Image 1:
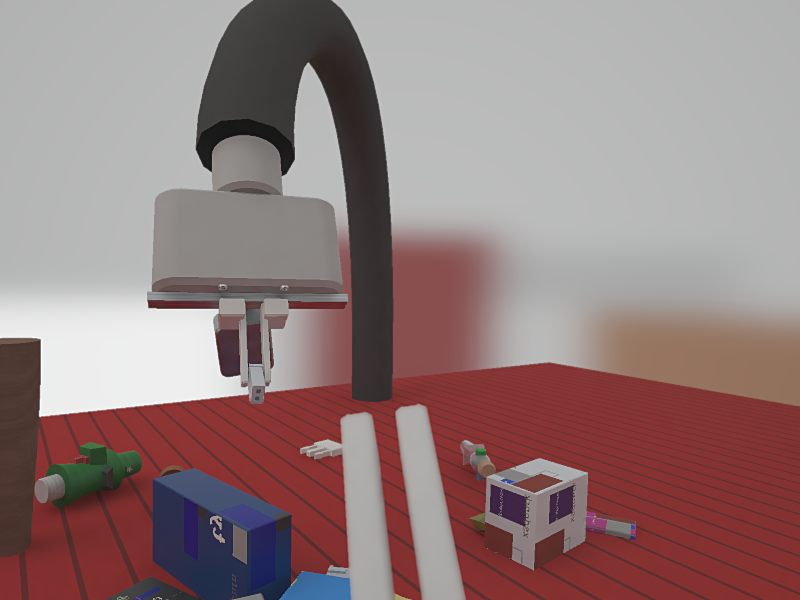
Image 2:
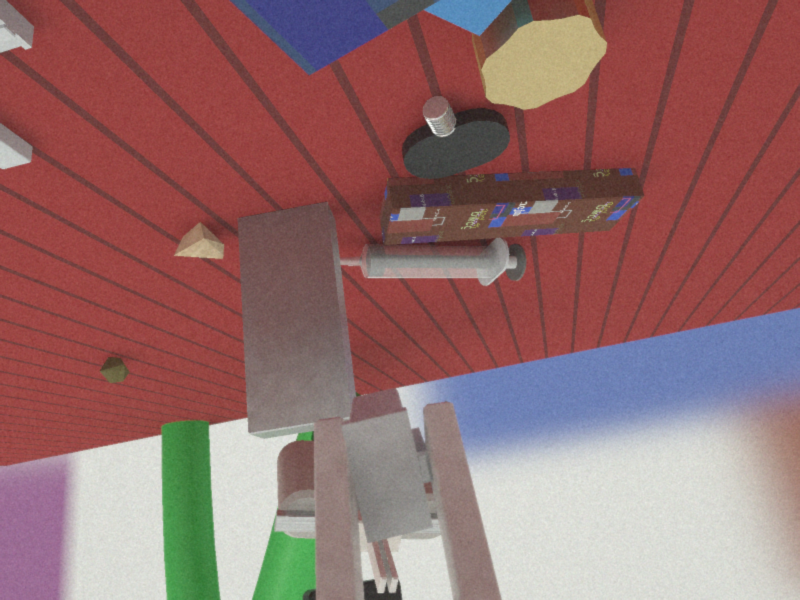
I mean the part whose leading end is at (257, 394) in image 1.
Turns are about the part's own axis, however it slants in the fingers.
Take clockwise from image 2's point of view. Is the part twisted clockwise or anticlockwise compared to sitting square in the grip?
Anticlockwise
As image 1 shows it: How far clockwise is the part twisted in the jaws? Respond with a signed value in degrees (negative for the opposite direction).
5
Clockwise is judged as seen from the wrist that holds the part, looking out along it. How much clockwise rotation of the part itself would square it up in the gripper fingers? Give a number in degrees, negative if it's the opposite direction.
5
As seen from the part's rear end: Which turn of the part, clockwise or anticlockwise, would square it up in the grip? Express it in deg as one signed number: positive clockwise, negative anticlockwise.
5
